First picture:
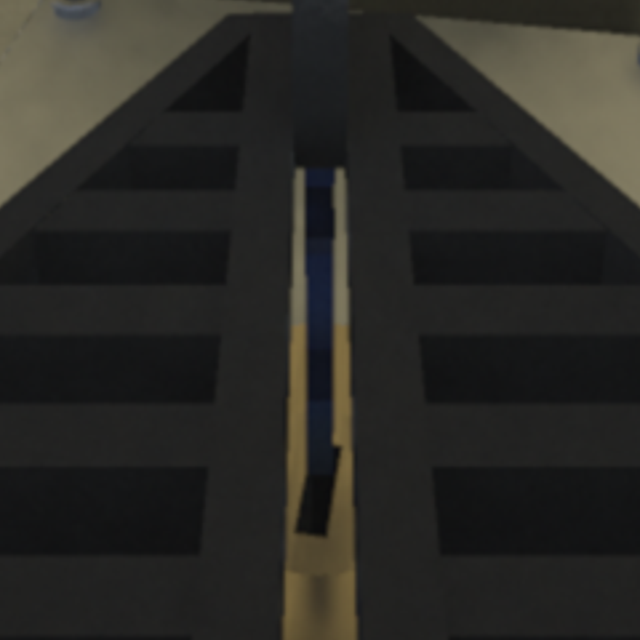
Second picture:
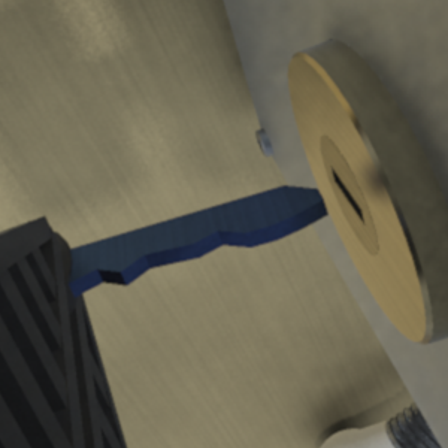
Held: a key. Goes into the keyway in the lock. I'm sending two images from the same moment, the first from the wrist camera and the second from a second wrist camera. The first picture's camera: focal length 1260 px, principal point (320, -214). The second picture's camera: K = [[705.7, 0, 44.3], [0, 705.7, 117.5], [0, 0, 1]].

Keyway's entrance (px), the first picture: (318, 488)
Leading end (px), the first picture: (319, 462)
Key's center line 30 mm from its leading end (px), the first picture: (319, 98)
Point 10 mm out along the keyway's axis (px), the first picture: (318, 387)
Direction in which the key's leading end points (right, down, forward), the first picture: [0.00, 0.95, 0.32]
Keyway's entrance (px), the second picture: (347, 194)
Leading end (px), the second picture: (323, 201)
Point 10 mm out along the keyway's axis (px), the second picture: (253, 226)
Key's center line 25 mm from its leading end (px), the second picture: (97, 266)
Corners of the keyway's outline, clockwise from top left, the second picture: (331, 164), (362, 209), (365, 226), (334, 180)
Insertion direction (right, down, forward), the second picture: [0.92, -0.35, -0.15]
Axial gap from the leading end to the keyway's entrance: 2.5 mm
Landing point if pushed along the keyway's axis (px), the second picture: (347, 193)
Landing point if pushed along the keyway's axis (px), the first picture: (319, 486)
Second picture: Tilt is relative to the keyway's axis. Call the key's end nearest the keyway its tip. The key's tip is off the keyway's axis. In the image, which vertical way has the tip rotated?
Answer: Down
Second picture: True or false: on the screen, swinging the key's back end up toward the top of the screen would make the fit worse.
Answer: True
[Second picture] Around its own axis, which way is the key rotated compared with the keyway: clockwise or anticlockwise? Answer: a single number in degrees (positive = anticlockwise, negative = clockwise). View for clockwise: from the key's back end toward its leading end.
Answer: 9
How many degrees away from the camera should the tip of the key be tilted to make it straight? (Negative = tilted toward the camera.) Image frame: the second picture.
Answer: 4°
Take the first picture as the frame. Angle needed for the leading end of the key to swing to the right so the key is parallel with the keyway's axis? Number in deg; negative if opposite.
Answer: 0
